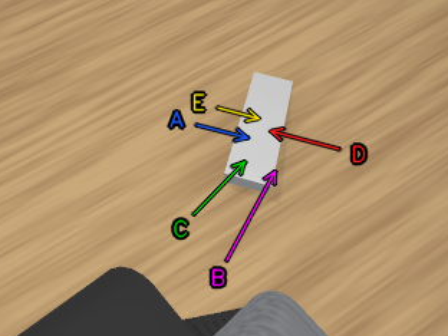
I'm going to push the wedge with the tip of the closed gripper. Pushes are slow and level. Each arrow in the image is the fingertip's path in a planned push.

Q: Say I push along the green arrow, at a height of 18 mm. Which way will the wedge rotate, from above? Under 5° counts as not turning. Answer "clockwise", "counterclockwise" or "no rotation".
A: no rotation
